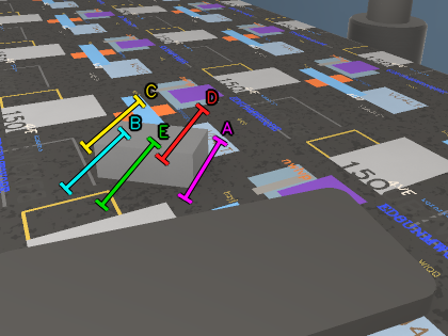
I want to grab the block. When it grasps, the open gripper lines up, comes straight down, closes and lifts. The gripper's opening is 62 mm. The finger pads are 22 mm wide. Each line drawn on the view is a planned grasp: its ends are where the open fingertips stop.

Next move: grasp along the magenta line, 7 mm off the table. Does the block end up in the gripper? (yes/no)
yes
